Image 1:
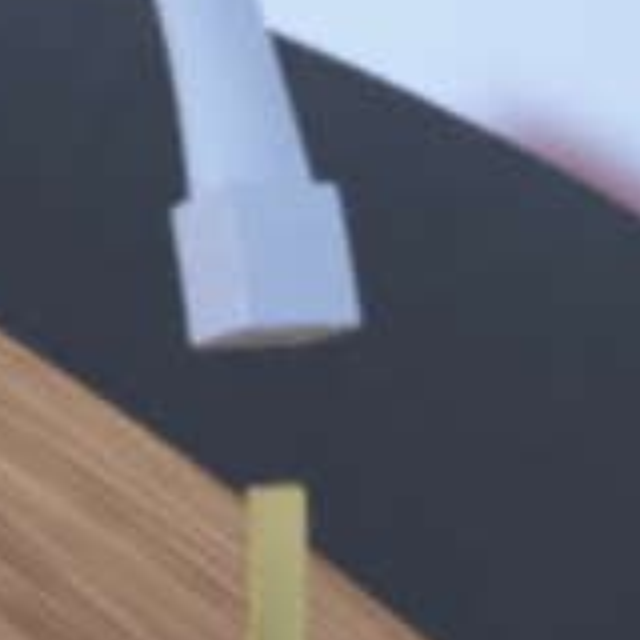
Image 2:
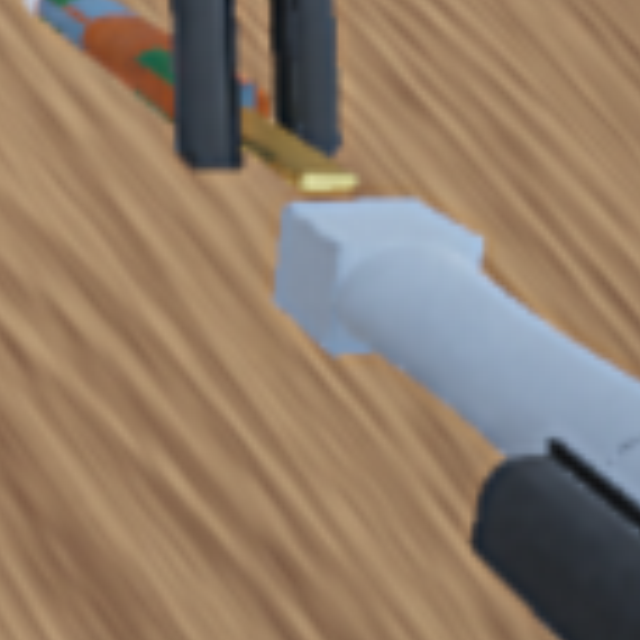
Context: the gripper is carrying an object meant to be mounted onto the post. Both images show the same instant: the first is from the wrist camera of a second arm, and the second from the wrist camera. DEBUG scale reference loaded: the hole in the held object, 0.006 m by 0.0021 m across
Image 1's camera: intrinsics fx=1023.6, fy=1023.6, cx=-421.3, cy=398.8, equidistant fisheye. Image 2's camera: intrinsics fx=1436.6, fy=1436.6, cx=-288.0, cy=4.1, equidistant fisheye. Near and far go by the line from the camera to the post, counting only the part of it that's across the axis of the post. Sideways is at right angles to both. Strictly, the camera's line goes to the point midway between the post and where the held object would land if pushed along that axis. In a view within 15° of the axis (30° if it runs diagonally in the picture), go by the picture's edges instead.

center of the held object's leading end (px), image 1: (276,337)
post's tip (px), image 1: (275,486)
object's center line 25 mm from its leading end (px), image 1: (222,53)
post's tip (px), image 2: (329,184)
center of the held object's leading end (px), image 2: (344,250)
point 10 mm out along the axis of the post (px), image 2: (371,214)
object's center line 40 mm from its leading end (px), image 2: (604,445)
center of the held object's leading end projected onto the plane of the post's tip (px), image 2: (295,211)
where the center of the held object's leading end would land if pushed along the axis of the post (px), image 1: (287,486)

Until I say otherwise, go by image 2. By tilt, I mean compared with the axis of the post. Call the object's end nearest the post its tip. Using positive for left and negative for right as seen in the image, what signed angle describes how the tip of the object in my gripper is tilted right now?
2°

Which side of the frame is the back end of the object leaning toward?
Right

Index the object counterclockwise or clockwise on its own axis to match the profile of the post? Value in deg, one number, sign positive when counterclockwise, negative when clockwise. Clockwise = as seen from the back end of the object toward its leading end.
1

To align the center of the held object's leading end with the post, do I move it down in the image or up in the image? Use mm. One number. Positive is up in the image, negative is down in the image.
2.4

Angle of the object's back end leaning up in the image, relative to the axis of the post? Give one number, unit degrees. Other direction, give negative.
0

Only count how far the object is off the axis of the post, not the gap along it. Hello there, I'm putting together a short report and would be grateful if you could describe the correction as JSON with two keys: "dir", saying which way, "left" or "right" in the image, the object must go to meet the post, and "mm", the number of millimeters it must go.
{"dir": "right", "mm": 3.1}

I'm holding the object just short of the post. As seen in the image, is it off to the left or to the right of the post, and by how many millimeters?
To the left, 3.1 mm

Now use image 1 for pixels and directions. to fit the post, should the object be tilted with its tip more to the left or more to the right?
left
